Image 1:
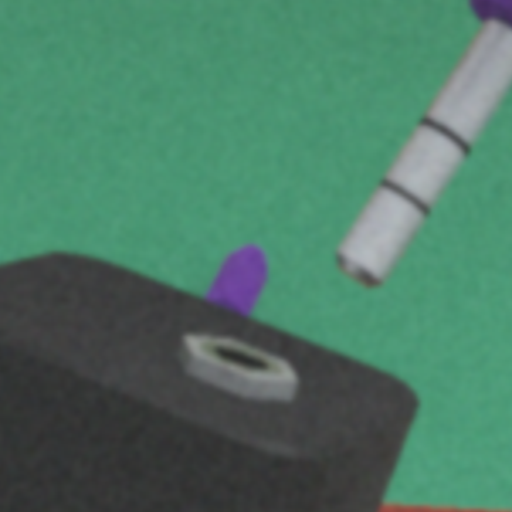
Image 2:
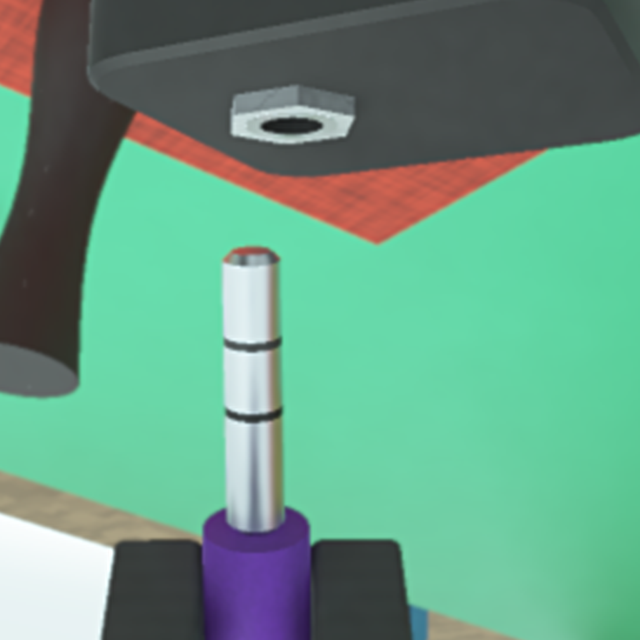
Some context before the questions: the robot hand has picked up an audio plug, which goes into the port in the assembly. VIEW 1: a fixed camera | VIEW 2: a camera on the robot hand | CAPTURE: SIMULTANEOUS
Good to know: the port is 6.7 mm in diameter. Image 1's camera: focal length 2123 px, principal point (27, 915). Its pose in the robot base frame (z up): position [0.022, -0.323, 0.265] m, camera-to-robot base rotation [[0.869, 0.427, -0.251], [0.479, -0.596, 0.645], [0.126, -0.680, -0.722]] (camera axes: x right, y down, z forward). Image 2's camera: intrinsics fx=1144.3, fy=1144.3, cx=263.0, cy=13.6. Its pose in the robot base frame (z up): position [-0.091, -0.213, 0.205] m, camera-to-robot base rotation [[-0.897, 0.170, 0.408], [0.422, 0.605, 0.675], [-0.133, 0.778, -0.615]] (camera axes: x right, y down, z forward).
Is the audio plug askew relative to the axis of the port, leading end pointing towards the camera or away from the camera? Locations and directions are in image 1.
Towards

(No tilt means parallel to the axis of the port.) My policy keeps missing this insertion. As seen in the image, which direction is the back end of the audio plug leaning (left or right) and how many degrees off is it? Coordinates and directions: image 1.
Right, 15 degrees

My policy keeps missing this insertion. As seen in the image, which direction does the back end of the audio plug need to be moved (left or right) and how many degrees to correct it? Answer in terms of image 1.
Left, 15 degrees

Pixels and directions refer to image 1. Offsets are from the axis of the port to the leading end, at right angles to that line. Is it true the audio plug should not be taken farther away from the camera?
Yes

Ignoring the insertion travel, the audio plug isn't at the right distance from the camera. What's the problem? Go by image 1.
It's too far from the camera.
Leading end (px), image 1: (353, 276)
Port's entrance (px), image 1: (240, 358)
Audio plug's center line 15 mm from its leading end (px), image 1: (433, 154)
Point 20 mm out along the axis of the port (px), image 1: (300, 177)
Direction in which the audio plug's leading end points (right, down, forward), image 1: [-0.54, 0.82, 0.18]
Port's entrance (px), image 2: (291, 125)
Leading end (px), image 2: (251, 250)
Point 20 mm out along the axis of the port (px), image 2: (294, 323)
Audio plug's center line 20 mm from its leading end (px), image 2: (254, 434)
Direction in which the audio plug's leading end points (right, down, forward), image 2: [-0.02, -1.00, -0.03]
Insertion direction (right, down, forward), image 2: [0.00, -0.93, 0.38]
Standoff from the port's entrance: 11.4 mm
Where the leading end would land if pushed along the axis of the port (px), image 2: (251, 148)
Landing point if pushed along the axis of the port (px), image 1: (319, 376)

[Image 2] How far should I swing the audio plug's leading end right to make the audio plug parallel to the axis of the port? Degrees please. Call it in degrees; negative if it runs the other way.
+1
